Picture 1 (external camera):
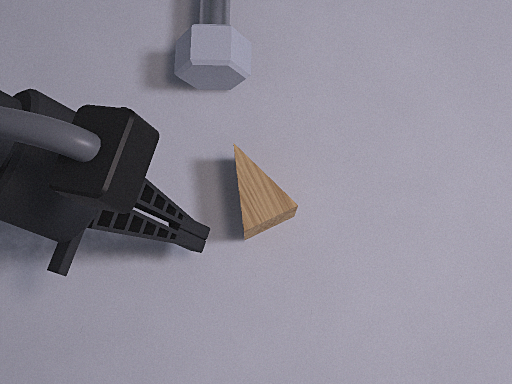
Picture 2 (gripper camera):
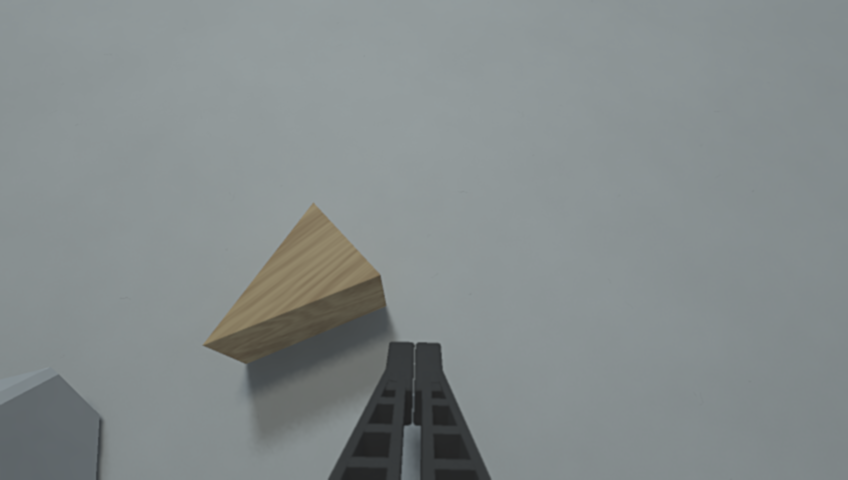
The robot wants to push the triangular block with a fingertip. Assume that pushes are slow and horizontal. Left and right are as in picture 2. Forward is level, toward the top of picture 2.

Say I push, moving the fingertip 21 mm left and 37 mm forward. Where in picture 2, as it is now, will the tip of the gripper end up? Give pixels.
[362, 265]

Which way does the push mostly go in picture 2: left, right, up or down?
up

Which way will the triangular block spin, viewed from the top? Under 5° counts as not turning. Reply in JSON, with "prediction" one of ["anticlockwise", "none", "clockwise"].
{"prediction": "anticlockwise"}
